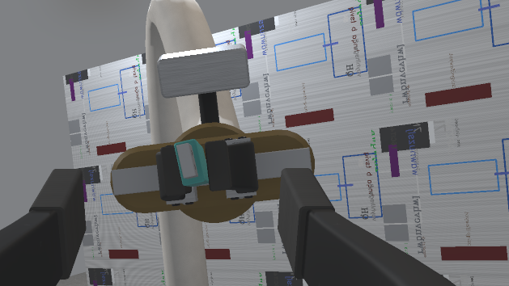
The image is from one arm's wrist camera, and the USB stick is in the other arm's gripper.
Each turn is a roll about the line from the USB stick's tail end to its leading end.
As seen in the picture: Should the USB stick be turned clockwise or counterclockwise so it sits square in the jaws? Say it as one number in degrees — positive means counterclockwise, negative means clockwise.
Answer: -6
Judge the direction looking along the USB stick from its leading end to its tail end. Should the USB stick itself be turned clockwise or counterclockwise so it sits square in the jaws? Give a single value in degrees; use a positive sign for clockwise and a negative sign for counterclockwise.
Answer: 6
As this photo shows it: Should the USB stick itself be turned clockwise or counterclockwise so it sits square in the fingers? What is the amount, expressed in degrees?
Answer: clockwise, 6°
